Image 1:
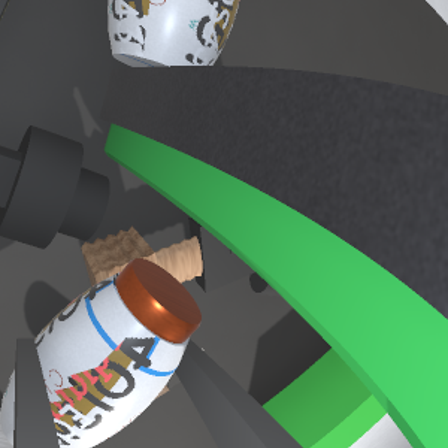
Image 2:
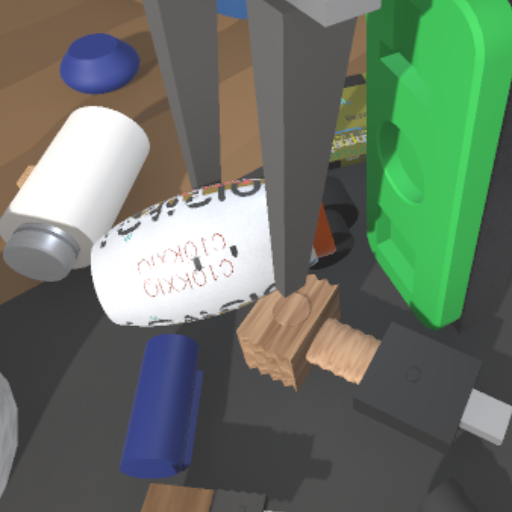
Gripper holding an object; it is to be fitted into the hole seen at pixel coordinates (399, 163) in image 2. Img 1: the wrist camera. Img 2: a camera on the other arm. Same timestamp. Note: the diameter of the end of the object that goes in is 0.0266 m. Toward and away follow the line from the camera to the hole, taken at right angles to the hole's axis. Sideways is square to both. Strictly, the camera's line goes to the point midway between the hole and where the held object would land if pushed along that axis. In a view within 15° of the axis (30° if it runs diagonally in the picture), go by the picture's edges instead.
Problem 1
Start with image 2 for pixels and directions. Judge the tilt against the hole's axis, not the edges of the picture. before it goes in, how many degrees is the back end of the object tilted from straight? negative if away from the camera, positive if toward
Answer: -14.1°
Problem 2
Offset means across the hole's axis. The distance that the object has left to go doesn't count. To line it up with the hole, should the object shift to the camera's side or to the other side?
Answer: the camera's side
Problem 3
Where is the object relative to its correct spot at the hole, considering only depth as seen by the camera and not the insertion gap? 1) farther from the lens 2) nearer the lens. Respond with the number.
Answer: 1
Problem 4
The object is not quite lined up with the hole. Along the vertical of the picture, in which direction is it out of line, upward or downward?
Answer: Downward
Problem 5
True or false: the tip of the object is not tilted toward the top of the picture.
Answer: True
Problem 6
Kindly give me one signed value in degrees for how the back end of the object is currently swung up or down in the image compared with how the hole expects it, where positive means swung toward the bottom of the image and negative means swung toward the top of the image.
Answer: -5.8°
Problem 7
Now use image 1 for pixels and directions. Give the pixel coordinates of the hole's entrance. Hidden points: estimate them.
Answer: (264, 242)
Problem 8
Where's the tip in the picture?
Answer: (168, 289)
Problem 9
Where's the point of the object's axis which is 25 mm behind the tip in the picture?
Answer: (113, 348)
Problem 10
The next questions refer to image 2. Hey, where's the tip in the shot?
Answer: (325, 214)
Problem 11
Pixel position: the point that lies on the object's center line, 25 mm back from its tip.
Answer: (253, 237)
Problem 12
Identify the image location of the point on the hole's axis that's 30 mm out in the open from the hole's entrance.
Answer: (315, 198)
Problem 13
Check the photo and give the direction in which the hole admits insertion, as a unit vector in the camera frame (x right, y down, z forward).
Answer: [0.86, -0.36, 0.37]
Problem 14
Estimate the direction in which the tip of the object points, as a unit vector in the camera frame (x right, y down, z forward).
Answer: [0.95, -0.29, 0.13]
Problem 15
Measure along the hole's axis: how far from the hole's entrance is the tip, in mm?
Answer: 24.3 mm
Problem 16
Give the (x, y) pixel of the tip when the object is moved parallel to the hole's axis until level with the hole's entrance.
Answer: (386, 187)
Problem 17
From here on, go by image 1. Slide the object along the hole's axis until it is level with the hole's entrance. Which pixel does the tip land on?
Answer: (203, 206)
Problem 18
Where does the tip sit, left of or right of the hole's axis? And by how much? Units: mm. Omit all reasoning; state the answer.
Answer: 17.3 mm left
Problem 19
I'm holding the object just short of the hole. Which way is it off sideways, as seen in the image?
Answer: Left.
